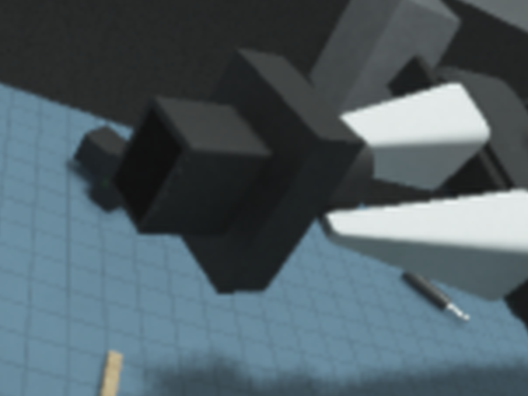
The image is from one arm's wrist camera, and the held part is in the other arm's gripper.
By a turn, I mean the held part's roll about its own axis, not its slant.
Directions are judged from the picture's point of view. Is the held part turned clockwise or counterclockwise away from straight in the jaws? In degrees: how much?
Counterclockwise, 14°
